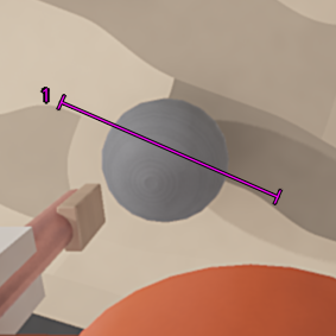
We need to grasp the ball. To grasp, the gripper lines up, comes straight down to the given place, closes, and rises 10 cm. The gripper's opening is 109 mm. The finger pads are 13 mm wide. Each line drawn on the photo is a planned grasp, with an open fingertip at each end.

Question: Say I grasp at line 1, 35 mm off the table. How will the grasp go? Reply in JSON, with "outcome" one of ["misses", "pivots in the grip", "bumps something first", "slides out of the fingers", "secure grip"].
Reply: {"outcome": "secure grip"}
